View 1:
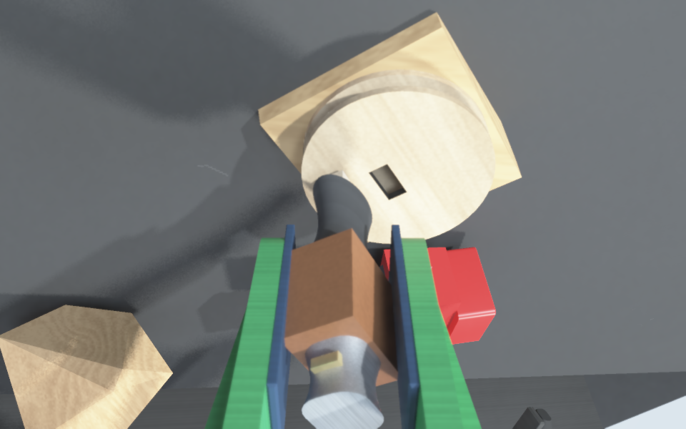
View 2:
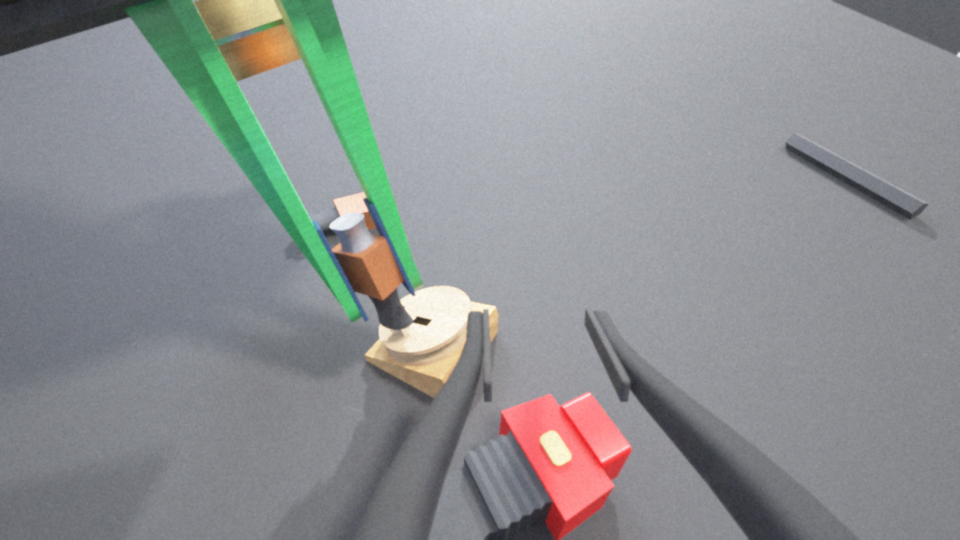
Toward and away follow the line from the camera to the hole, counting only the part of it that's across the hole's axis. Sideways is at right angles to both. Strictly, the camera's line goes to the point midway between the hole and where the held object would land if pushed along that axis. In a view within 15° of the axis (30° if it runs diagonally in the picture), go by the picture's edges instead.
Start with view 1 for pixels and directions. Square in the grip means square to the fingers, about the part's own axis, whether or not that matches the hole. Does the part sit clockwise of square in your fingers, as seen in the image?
No

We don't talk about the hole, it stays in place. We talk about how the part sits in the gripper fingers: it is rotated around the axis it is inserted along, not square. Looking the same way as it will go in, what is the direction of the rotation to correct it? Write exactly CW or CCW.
CW

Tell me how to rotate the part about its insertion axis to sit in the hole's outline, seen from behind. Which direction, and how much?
Counterclockwise, 4 degrees

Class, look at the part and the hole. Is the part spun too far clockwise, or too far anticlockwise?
clockwise

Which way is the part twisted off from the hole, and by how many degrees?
Clockwise, 4°

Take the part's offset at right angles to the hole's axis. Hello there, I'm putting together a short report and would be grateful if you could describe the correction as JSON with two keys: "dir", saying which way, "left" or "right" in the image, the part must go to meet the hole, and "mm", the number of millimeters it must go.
{"dir": "right", "mm": 9.6}

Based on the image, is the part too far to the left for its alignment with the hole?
Yes
